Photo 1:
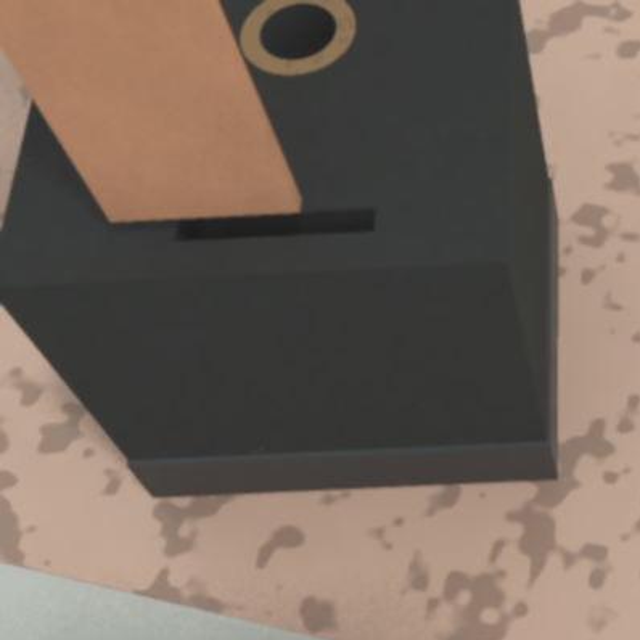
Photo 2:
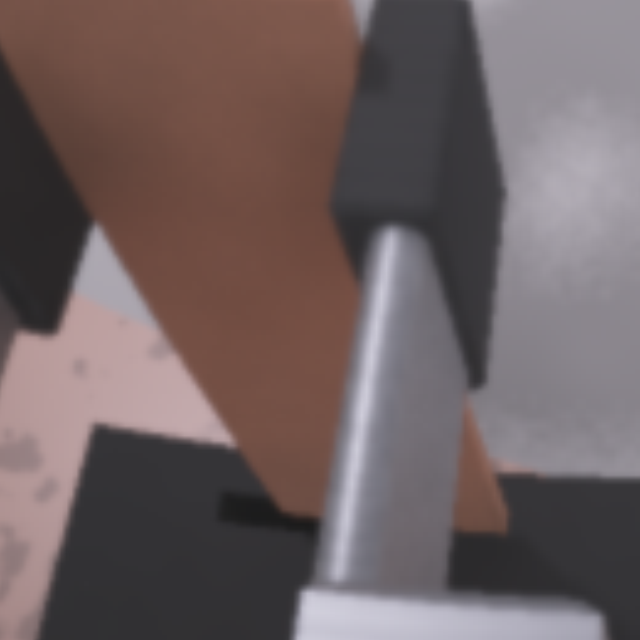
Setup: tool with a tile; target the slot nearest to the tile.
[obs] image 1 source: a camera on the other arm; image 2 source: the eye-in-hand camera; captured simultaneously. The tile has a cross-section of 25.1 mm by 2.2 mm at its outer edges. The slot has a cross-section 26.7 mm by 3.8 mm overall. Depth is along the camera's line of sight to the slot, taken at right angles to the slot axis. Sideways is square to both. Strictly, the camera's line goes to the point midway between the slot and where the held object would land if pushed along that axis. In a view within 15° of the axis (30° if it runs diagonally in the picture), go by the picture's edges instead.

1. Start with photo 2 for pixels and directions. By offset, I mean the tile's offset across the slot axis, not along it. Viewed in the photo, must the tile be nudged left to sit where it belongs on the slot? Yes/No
Yes
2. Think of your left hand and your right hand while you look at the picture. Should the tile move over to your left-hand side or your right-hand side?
It should move over to the left-hand side.
